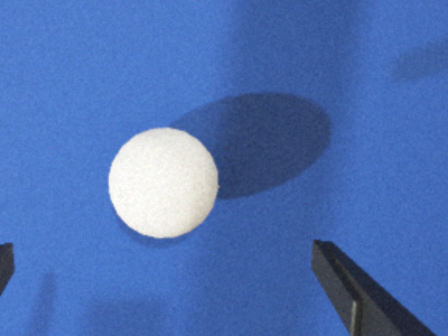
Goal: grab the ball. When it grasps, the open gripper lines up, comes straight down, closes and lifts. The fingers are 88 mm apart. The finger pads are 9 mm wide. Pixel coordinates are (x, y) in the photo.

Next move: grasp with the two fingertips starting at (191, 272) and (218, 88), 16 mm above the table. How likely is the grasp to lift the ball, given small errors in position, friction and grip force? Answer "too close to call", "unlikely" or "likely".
too close to call
